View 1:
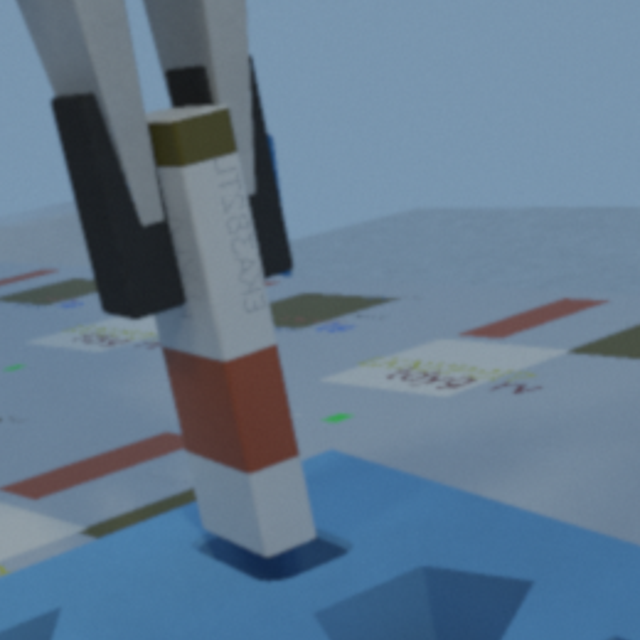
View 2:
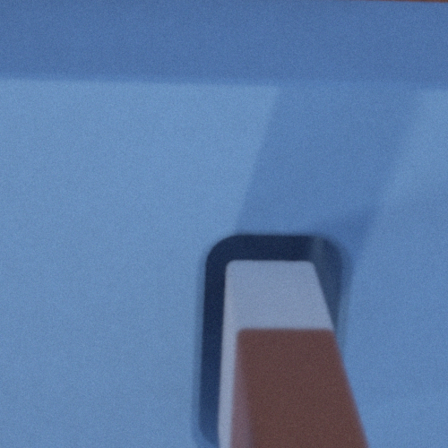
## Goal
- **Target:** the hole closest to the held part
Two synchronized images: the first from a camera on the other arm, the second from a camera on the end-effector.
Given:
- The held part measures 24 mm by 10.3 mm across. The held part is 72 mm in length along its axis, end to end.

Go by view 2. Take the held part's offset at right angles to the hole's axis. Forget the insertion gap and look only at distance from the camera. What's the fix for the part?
Move it away from the camera.
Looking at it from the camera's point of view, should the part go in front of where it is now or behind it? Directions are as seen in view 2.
behind
